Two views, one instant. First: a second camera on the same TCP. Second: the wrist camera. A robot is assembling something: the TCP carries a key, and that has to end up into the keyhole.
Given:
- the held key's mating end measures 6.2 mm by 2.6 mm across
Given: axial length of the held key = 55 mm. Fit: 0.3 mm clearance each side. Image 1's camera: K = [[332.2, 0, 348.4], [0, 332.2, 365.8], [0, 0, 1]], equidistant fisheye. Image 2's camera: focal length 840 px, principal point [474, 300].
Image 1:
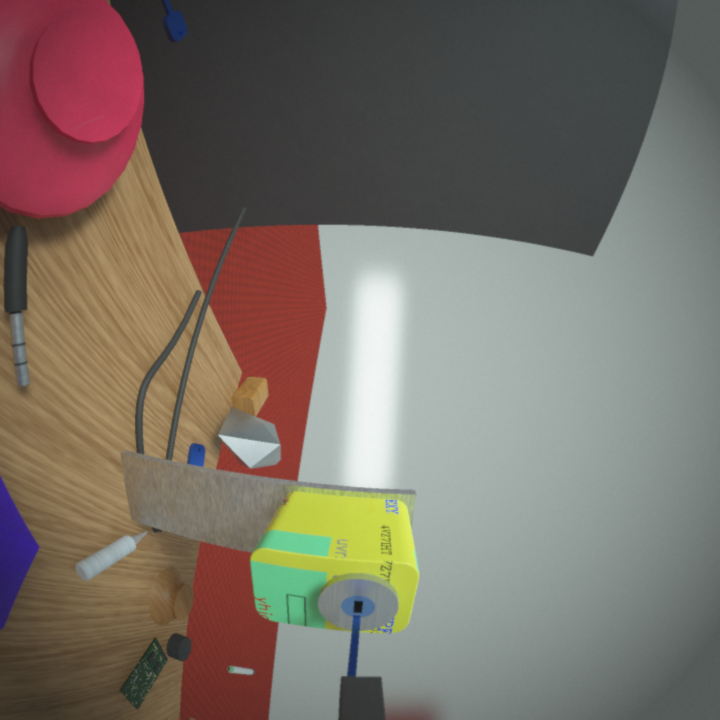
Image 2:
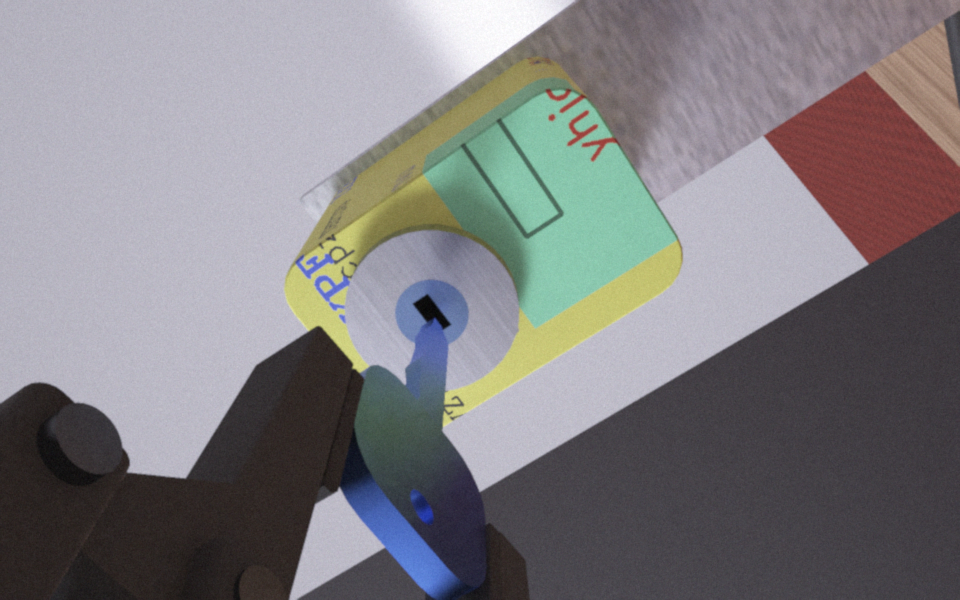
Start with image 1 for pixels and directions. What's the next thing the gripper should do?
It's lined up and straight, so guide it straight in.
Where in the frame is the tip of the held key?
[356, 617]
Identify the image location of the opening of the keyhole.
[358, 607]
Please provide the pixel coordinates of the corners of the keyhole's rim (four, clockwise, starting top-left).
[354, 600], [363, 601], [361, 613], [353, 612]
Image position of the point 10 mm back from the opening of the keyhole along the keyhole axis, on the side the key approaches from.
[356, 626]
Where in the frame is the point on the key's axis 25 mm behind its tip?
[351, 672]
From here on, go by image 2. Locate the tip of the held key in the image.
[431, 326]
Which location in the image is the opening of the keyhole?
[432, 314]
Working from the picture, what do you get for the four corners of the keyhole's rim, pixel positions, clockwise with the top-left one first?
[412, 303], [427, 293], [451, 324], [436, 334]
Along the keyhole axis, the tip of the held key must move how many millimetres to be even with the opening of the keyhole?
5.3 mm
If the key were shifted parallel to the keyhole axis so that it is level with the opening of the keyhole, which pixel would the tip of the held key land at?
[432, 313]
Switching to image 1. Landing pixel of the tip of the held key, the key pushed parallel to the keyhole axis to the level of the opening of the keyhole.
[357, 606]
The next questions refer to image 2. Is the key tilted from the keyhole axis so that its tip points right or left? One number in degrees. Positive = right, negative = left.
0
